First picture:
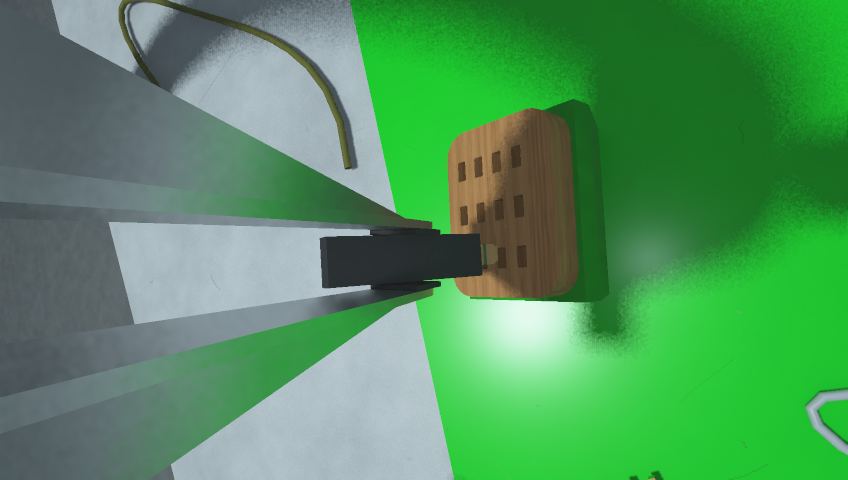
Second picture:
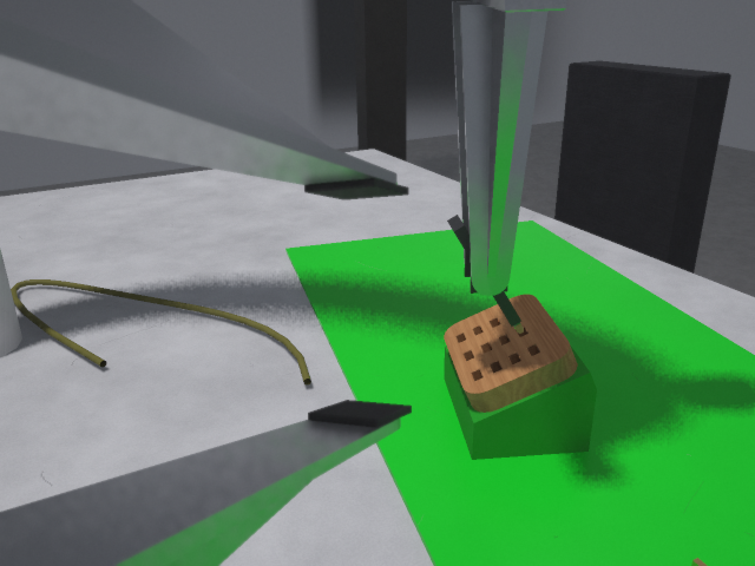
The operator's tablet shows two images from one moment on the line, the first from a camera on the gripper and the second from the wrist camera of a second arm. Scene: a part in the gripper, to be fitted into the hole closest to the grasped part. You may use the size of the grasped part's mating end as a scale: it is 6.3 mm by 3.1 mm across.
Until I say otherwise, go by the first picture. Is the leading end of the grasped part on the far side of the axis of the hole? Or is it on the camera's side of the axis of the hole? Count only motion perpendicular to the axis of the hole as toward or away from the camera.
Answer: far side
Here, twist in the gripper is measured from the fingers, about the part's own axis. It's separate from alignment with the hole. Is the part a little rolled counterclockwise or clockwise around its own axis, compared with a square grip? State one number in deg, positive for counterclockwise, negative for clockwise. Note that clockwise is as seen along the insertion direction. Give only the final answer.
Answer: 4
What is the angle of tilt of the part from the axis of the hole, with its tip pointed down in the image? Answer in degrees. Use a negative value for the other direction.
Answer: -1
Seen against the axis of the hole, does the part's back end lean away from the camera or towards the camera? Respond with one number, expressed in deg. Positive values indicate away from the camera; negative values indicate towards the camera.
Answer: 7
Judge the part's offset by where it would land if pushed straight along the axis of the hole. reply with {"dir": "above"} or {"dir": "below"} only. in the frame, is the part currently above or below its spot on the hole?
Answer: {"dir": "above"}
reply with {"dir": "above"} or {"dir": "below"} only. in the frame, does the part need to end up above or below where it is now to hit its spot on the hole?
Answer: {"dir": "below"}
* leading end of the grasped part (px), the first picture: x=495, y=253
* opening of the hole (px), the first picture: x=521, y=256
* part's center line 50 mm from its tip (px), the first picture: x=347, y=261
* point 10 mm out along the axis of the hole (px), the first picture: x=500, y=257
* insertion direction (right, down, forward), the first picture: [0.78, 0.00, 0.62]
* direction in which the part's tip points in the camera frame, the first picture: [0.85, -0.03, 0.53]
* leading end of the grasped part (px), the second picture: x=520, y=330
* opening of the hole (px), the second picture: x=533, y=349
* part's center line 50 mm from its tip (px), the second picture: x=463, y=236
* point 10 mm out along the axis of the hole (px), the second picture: x=525, y=330
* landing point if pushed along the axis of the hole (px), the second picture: x=528, y=350
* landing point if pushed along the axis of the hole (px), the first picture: x=516, y=253
